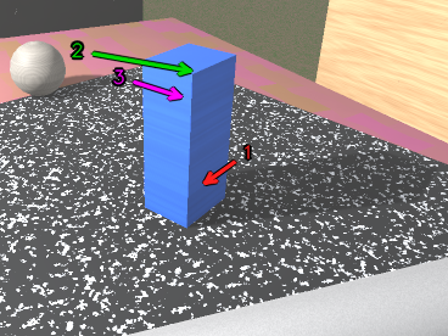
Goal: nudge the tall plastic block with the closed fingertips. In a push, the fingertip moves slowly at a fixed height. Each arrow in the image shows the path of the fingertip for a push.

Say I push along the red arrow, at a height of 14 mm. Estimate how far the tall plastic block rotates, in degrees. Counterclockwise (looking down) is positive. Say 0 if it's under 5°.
-32
